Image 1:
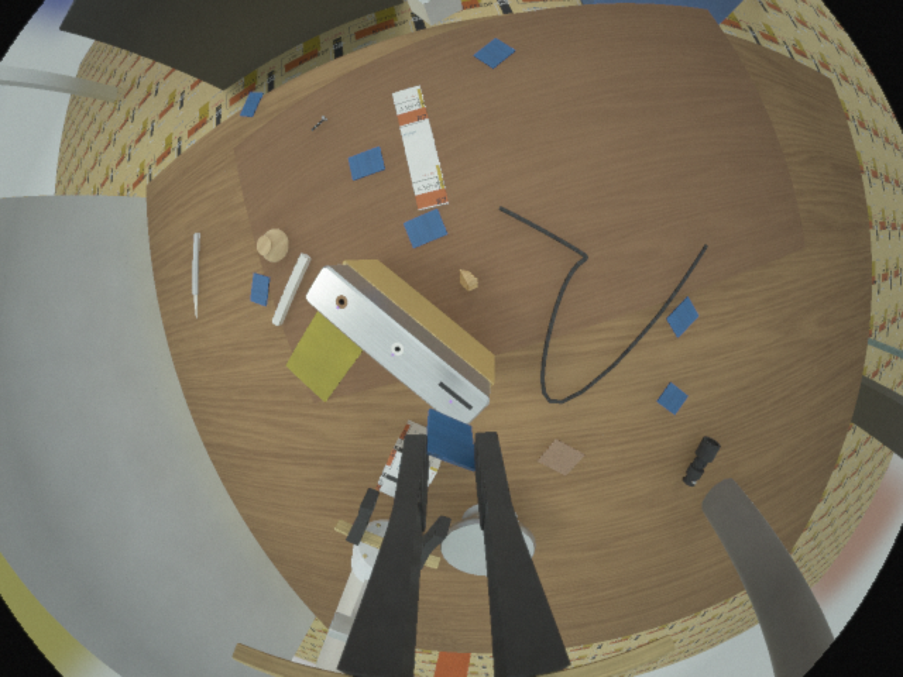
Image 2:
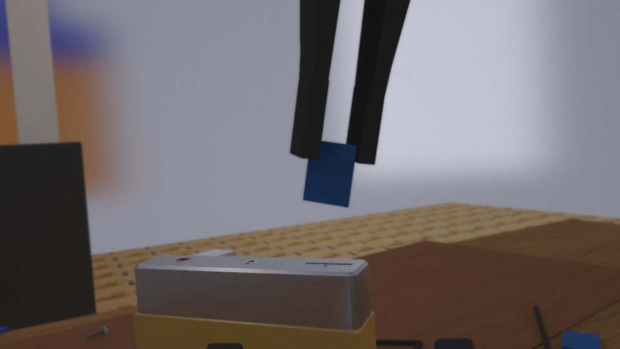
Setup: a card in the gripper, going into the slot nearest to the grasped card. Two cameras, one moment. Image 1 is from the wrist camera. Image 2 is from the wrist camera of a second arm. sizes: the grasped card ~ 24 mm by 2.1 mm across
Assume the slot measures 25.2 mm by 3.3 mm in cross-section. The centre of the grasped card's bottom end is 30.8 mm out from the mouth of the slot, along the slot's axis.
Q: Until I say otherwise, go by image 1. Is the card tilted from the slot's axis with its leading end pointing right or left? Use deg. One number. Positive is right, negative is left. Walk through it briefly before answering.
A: Leading end at (450, 418)
30 mm back along its center line: (451, 458)
If it were straight, that would be at (440, 451)
The difference has a component of 12.8 px right
At about 2.34 px/mm, that's 12.8 / 2.34 = 5.5 mm
Its rear end leans asin(5.5 / 30) = 11° that way, so its leading end points left
=> -11

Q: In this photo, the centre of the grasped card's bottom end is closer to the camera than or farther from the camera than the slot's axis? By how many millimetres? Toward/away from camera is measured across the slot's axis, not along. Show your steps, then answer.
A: Image 1: leading end at (450, 418), slot at (455, 396)
Image 2: leading end at (325, 203), slot at (328, 263)
Let g be the gap along the axis, d the offset away from image 1's camera, and s the offset to the right in image 1
s ≈ 0.6 mm
In image 1 it looks 11.6 mm out along the axis: 0.43 g + 0.9 d = 11.6
In image 2 it looks 30.5 mm out along the axis: 0.97 g - 0.23 d + 0.02 s = 30.5
Solving: g = 31.0 mm, d = -1.9 mm
=> 1.9 mm closer

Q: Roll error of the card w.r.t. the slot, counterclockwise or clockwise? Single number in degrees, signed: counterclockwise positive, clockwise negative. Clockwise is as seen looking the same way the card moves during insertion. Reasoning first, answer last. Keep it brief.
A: Across its leading end, its midline runs from (429, 409) to (470, 426)
Matched to the slot, that would run from (431, 406) to (468, 429)
So it's rolled about 10° counterclockwise
=> 10

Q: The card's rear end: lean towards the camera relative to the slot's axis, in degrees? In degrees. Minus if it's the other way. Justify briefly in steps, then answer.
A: Leading end at (450, 418)
30 mm back along its center line: (451, 458)
If it were straight, that would be at (440, 451)
The difference has a component of 5.1 px farther from the camera
At about 1.84 px/mm, that's 5.1 / 1.84 = 2.8 mm
Its rear end leans asin(2.8 / 30) = 5° that way, so its leading end points closer to the camera
=> -5

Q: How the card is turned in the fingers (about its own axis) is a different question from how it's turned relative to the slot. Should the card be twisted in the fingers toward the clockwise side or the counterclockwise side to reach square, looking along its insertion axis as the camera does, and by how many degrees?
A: the counterclockwise side, 31 degrees

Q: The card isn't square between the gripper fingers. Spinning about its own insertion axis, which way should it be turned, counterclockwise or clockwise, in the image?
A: counterclockwise
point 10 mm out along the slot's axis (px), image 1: (453, 403)
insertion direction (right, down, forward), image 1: [0.19, -0.22, 0.96]
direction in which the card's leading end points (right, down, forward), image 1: [0.03, -0.35, 0.94]
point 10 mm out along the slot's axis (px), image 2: (327, 244)
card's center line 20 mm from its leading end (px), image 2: (330, 165)
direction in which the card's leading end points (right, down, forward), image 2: [-0.13, 0.98, 0.13]
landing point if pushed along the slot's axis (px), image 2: (329, 262)
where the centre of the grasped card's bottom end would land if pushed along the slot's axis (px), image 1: (457, 393)
